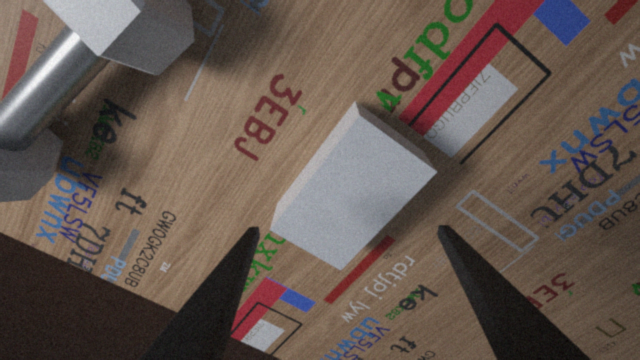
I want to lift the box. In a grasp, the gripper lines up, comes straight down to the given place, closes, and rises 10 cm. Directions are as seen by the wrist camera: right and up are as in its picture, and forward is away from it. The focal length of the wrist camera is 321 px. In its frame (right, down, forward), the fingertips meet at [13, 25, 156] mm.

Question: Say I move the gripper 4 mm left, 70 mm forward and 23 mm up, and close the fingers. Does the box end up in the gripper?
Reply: No.

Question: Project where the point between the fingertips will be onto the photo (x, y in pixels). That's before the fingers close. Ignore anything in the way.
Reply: [333, 181]

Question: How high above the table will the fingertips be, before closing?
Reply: 12 mm
